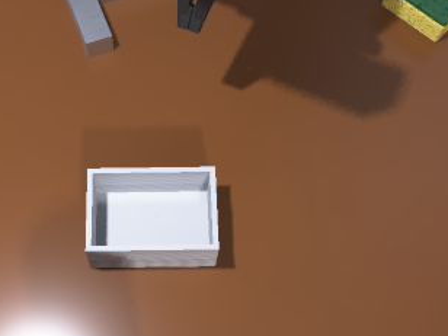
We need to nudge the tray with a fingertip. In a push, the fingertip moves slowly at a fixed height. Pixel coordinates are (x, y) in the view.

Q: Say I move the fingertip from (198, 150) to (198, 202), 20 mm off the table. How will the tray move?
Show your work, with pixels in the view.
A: In the view, it goes mostly down.
The center of mass is at (152, 220).
The push's line passes right of the center of mass.
Pushing down, right of the center of mass, turns it clockwise.
Answer: It slides, and turns clockwise by about 20° (seen from above).
